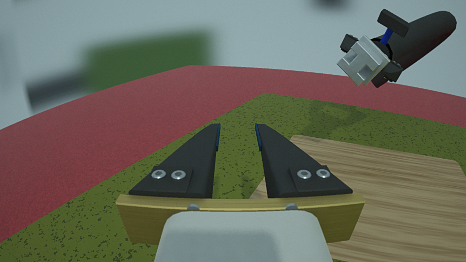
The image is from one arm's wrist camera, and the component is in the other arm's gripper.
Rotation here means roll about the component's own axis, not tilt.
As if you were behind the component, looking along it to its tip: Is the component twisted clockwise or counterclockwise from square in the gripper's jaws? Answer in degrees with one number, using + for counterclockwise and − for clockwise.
15

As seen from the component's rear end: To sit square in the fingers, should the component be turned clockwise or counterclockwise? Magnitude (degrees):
15° clockwise

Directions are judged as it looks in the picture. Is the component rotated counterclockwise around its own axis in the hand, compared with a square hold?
No
